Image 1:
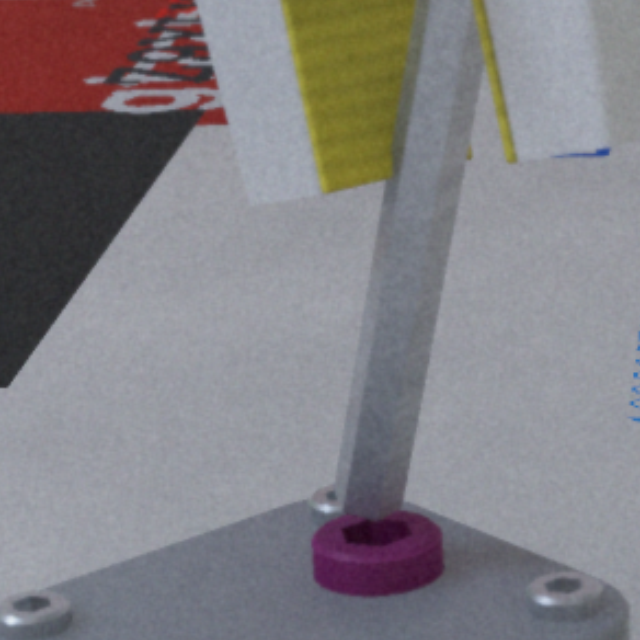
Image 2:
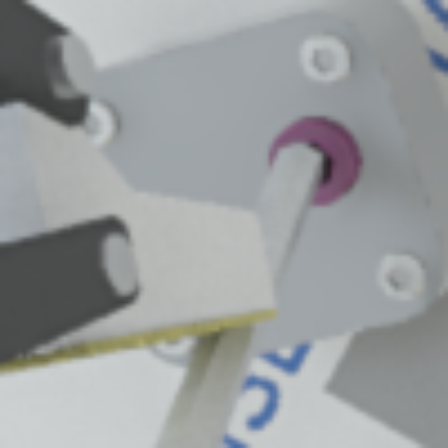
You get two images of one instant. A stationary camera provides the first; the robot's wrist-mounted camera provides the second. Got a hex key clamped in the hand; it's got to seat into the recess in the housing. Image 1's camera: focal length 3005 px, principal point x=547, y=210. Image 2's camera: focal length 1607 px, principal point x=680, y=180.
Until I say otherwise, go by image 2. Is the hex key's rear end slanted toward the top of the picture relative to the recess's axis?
no

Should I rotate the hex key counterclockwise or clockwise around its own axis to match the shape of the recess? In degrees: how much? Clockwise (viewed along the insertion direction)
7.8° clockwise

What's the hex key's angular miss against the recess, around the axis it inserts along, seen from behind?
7.8 degrees counterclockwise

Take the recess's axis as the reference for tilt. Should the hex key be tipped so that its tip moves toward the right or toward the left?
Its tip should move toward the right.

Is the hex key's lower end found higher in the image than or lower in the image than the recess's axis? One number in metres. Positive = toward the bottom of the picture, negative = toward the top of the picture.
-0.0011

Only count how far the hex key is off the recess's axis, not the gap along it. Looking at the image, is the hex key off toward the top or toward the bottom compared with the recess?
It's off toward the top of the image.

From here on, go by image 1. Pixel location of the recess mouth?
x=376, y=532

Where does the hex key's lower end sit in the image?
x=367, y=501

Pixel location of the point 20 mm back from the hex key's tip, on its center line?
x=406, y=282

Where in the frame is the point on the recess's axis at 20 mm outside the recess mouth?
x=361, y=276

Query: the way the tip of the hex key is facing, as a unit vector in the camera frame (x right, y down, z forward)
[-0.17, 0.83, 0.53]

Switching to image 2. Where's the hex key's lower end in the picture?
x=301, y=160

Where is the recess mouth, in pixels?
x=310, y=165

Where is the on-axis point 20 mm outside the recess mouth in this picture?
x=243, y=218

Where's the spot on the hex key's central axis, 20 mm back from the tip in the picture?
x=255, y=276

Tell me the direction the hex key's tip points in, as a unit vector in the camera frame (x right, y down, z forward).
[0.03, -0.58, 0.82]

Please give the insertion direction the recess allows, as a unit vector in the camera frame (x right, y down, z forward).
[0.11, -0.27, 0.96]

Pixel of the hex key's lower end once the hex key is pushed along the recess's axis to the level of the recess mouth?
x=307, y=155

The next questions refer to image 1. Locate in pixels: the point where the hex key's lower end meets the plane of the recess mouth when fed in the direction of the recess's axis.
x=368, y=527

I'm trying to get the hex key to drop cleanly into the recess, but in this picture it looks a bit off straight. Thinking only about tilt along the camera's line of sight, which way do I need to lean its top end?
Away from the camera

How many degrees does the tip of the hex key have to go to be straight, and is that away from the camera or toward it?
17.0°, toward the camera
